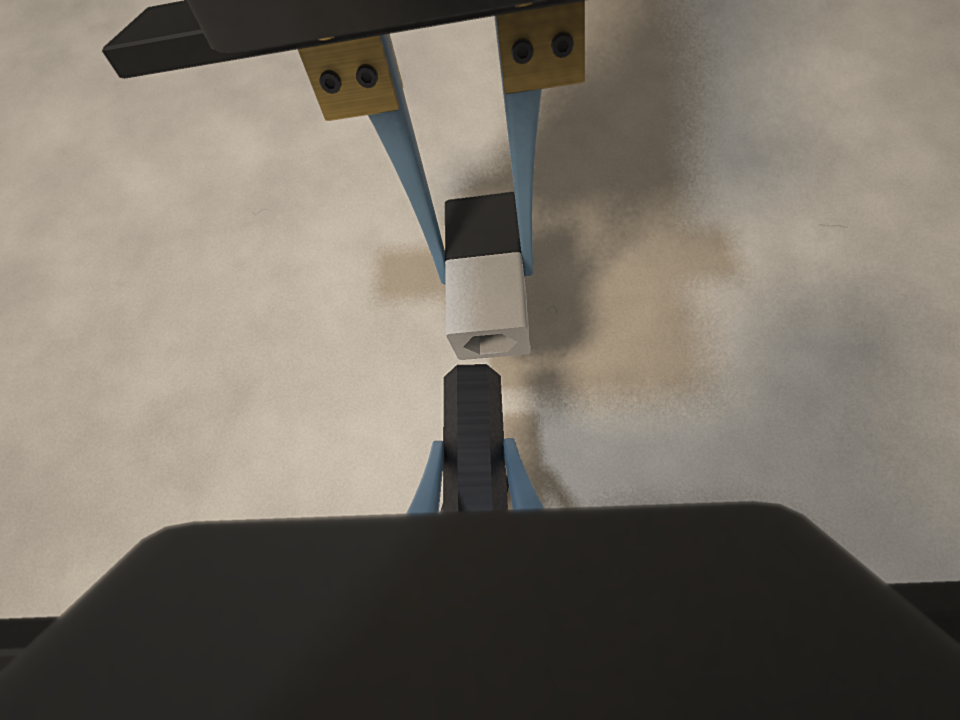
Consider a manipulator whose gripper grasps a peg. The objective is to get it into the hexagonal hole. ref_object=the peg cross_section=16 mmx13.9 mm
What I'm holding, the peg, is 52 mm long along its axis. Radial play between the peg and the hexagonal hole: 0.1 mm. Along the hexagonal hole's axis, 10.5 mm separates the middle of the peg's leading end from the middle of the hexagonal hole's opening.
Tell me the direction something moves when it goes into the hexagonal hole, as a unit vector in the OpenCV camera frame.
[-0.04, -0.93, 0.36]

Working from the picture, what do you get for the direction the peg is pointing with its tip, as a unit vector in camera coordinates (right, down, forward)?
[-0.03, -0.87, 0.49]

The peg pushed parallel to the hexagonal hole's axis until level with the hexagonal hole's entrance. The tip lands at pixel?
[471, 341]

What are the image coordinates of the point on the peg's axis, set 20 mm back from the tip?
[473, 444]

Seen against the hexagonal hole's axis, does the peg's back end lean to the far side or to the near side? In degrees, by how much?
8° to the near side

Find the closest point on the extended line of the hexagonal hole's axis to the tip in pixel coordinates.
[491, 378]

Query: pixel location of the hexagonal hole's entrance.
[490, 344]

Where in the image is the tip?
[472, 376]

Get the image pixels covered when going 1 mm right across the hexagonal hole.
3.4

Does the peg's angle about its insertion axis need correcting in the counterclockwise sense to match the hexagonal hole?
Yes.

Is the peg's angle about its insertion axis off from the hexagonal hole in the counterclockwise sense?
No.

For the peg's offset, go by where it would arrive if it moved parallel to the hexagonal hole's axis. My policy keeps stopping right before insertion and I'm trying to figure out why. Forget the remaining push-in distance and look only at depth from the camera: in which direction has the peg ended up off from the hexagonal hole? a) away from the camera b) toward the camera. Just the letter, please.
b

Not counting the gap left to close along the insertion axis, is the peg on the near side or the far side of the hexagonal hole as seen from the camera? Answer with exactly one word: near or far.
near
